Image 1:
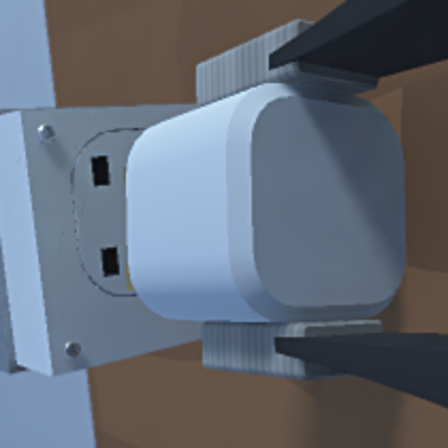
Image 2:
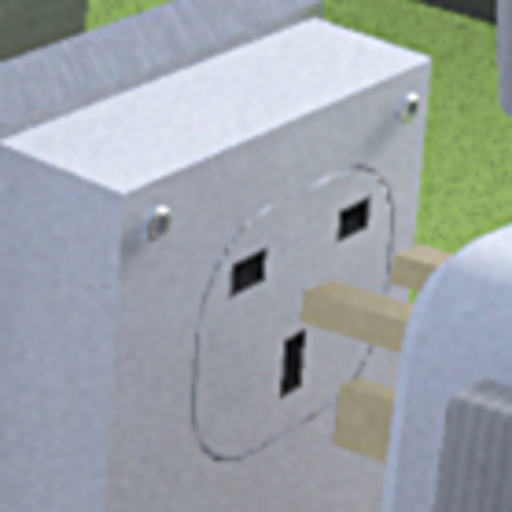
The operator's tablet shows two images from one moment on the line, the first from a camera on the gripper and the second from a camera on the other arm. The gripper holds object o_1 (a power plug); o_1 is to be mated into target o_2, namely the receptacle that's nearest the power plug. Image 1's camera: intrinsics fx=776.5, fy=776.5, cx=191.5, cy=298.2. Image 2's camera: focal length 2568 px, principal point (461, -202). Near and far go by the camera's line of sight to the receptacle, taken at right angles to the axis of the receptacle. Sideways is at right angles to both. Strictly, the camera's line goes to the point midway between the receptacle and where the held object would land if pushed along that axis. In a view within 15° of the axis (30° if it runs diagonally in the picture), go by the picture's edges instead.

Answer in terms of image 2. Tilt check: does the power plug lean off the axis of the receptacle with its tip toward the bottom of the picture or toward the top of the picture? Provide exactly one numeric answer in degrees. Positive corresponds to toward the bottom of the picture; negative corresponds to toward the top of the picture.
5

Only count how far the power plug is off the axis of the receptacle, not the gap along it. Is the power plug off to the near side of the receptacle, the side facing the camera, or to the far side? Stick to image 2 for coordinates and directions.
near

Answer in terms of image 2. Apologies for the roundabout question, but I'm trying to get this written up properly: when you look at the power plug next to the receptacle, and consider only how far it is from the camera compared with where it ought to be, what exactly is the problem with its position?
It's too close to the camera

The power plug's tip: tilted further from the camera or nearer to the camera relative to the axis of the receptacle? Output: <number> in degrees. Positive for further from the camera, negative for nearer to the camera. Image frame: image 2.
-3

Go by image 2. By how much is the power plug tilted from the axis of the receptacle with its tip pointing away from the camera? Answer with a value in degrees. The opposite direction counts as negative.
-3

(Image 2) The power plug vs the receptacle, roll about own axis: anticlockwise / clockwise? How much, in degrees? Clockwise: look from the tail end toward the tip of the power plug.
Clockwise, 9°

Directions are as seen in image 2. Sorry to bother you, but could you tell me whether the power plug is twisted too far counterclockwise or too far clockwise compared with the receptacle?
Clockwise

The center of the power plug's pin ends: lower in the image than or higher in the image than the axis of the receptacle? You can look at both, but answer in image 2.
Lower

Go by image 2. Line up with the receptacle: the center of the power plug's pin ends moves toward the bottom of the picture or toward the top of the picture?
Up
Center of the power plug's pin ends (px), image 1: (166, 229)
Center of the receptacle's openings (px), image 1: (138, 212)
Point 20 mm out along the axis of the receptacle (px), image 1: (186, 212)
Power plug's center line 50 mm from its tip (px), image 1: (309, 207)
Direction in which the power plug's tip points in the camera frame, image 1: [-0.55, 0.01, 0.83]
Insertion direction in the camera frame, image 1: [-0.60, -0.08, 0.80]
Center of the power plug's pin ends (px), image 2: (349, 353)
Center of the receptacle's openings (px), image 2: (297, 311)
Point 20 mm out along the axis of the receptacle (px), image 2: (422, 364)
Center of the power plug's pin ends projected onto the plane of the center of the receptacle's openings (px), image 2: (277, 322)
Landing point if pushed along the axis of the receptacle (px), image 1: (139, 229)
